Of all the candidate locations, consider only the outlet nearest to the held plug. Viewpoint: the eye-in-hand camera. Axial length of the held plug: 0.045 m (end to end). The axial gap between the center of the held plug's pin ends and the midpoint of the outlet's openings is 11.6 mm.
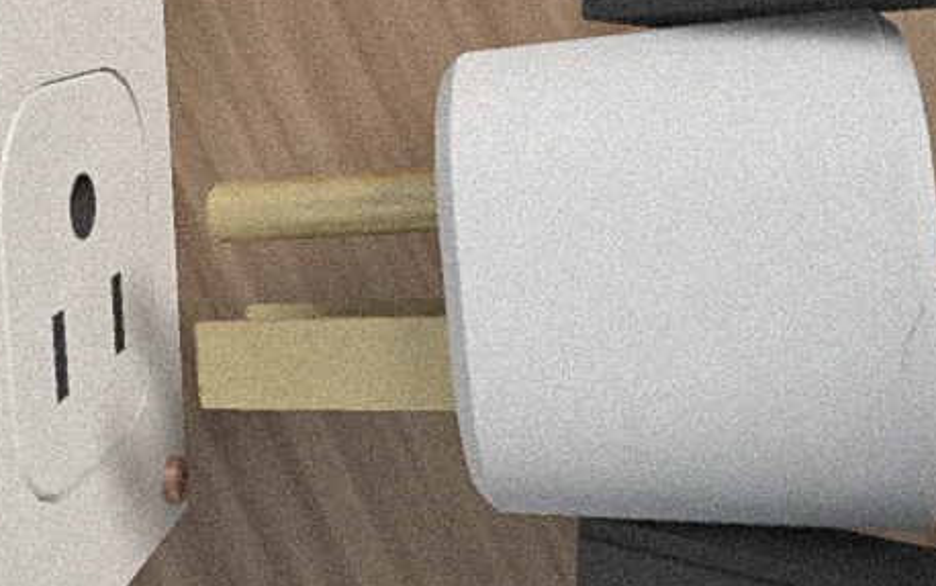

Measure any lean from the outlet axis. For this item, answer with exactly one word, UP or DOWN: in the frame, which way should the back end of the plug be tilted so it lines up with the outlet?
DOWN
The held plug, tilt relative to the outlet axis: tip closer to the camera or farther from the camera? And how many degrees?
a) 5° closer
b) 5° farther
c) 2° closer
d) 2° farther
d
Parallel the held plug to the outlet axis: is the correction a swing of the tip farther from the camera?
No
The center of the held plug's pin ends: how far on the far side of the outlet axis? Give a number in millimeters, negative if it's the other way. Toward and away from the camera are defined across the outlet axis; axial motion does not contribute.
-1
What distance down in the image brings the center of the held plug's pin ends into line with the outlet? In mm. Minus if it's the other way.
0
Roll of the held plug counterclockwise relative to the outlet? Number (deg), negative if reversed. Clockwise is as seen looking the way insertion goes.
-9
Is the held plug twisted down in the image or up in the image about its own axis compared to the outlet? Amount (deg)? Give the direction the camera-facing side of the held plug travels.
Up, 9°
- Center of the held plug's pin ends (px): (219, 287)
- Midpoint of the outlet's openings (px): (87, 274)
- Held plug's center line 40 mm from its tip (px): (821, 264)
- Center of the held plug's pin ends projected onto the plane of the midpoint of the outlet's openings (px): (84, 280)
